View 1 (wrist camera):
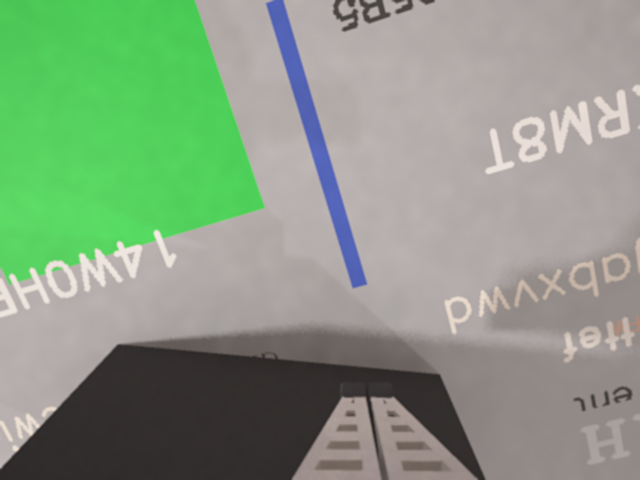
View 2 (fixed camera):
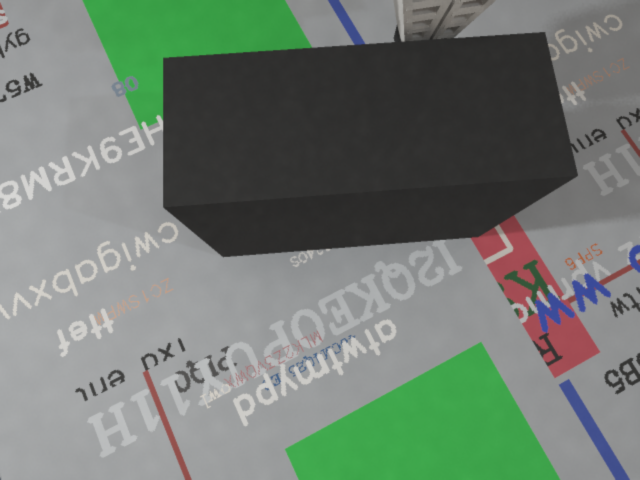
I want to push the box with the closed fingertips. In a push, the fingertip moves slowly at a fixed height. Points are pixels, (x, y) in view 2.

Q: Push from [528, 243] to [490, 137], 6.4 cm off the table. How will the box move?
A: It slides, and turns counterclockwise by about 20° (seen from above).
